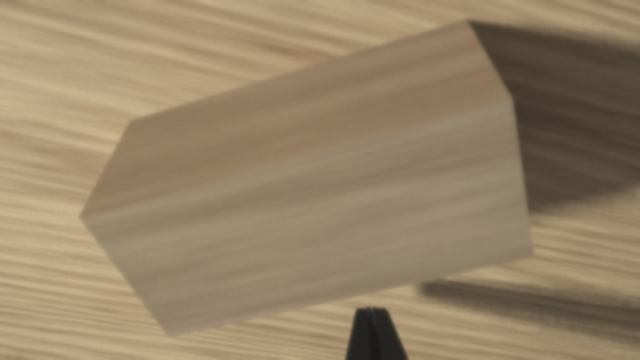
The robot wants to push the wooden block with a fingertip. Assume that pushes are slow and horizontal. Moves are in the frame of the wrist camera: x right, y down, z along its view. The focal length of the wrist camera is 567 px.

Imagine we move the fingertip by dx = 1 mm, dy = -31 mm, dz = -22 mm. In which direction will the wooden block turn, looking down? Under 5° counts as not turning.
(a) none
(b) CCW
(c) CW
b
